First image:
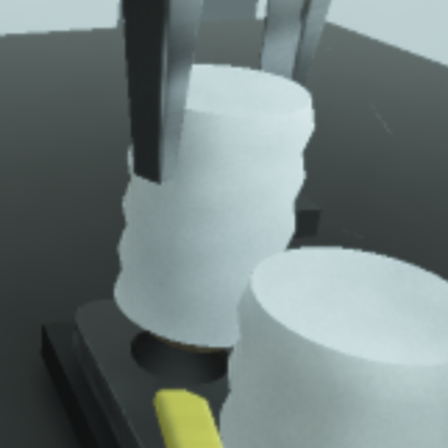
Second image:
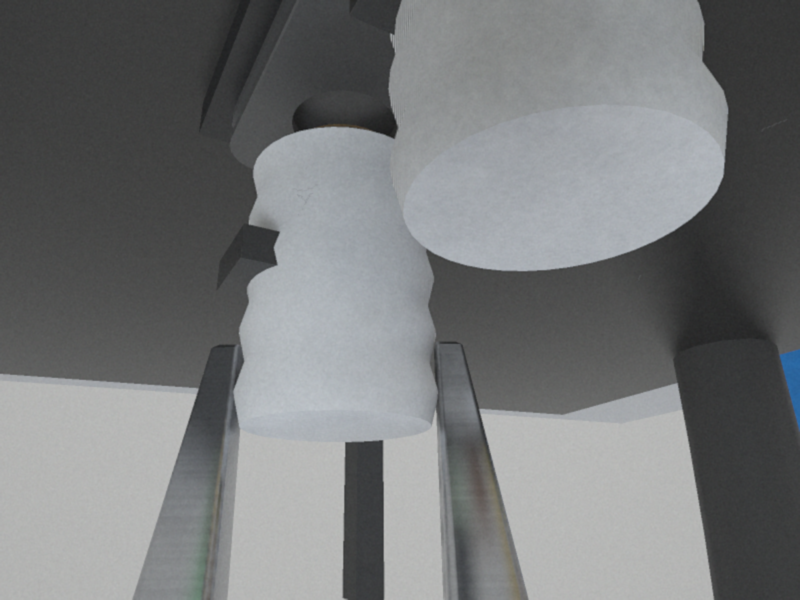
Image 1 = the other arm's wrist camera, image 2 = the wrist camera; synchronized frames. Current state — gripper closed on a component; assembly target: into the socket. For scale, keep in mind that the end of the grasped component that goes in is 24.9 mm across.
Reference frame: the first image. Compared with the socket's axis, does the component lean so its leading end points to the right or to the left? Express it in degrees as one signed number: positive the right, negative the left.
0
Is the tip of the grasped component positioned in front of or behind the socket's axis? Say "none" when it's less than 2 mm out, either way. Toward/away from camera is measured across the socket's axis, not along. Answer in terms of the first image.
none
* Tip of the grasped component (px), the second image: (343, 156)
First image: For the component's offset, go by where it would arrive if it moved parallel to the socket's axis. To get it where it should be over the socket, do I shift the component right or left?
left
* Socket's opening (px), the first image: (179, 354)
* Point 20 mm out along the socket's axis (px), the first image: (188, 287)
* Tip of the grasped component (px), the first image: (191, 324)
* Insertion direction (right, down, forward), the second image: [-0.02, -0.93, 0.37]
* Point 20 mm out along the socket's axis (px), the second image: (343, 198)
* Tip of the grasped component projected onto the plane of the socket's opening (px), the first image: (186, 358)
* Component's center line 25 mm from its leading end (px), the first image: (203, 237)
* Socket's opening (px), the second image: (344, 127)
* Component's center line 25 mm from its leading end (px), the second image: (341, 253)
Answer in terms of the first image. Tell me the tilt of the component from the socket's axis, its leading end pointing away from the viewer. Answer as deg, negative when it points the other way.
0
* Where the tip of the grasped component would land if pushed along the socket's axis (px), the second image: (344, 121)
